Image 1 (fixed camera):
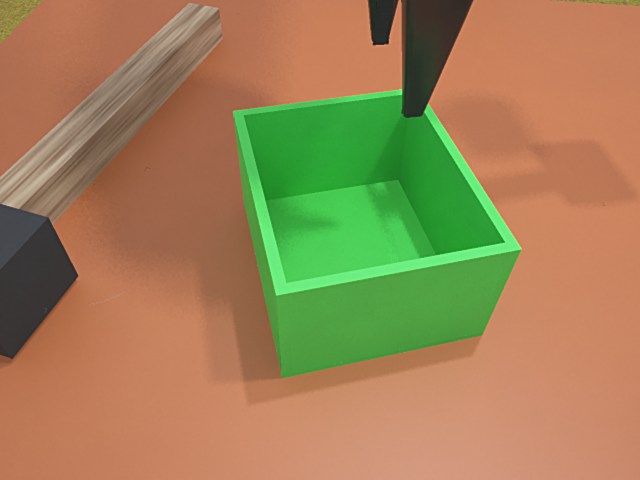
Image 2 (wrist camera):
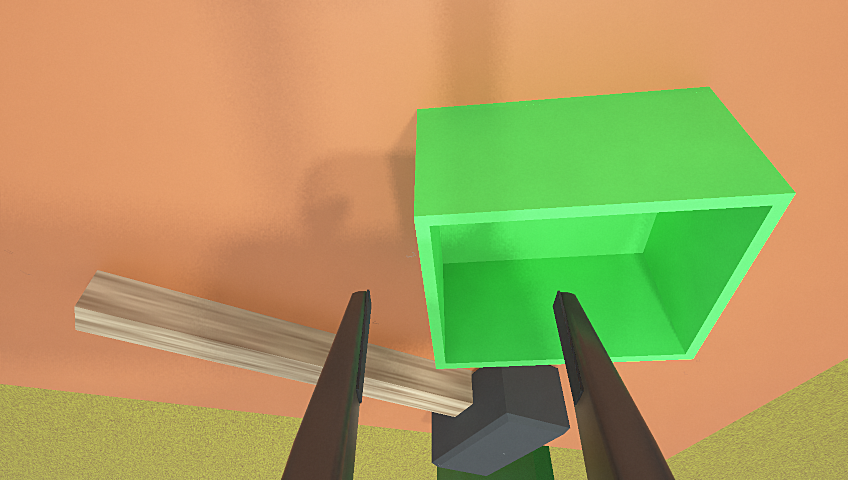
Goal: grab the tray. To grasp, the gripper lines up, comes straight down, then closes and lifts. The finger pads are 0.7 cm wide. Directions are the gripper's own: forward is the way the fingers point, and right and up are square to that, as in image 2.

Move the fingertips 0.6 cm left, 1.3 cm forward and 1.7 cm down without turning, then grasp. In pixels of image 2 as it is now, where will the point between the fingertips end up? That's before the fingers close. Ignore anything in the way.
(440, 297)

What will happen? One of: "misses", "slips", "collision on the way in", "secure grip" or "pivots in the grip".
misses
